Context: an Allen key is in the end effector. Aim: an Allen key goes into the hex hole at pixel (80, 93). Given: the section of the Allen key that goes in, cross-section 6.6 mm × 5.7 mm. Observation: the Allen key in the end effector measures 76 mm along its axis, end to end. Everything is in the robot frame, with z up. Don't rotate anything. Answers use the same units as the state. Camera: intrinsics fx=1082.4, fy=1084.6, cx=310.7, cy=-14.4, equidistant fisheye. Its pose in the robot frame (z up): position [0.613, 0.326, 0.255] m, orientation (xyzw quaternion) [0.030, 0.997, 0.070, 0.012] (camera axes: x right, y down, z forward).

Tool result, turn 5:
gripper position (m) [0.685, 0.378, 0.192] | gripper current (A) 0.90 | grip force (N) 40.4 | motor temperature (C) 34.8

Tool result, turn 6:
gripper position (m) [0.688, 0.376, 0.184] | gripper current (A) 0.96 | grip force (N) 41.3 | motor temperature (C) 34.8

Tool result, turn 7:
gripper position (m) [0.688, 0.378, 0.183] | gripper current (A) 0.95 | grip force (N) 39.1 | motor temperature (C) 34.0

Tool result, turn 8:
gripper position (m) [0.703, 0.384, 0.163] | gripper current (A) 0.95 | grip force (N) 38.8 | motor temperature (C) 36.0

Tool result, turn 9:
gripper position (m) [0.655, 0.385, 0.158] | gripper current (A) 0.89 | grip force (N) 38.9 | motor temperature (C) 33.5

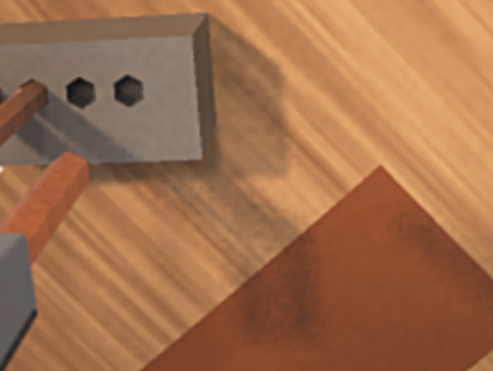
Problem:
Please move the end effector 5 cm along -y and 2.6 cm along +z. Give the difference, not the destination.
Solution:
[0.000, -0.050, 0.026]
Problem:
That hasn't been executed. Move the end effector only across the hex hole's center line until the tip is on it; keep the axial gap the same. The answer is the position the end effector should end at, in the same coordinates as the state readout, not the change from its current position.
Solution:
[0.670, 0.388, 0.158]
